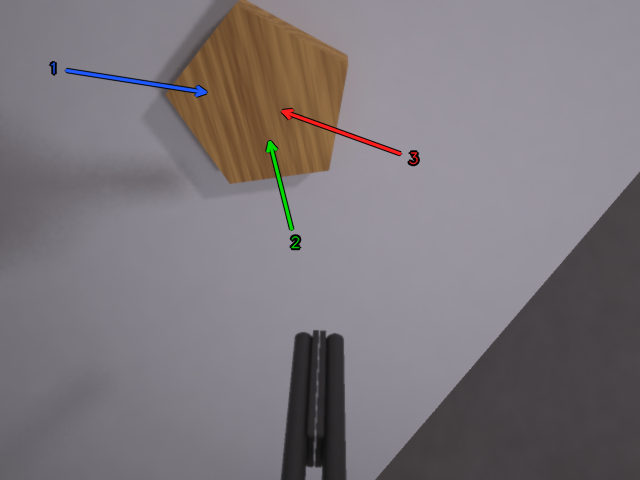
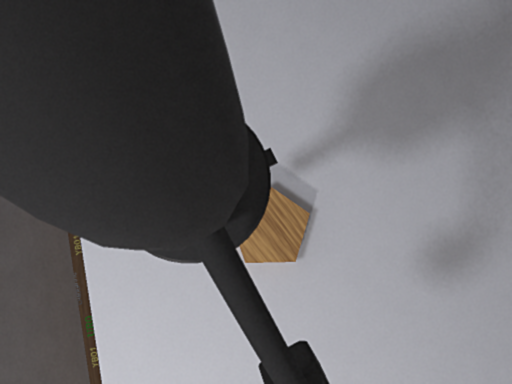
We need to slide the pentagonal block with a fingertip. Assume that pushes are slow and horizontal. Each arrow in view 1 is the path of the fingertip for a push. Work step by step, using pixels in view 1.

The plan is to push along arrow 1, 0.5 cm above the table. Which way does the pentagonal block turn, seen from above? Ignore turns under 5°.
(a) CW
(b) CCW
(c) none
Center of mass: (264, 103)
Path: (66, 70) to (205, 92)
The line of the push goes through the center of mass.
That leaves almost no lever to turn it.
Answer: c
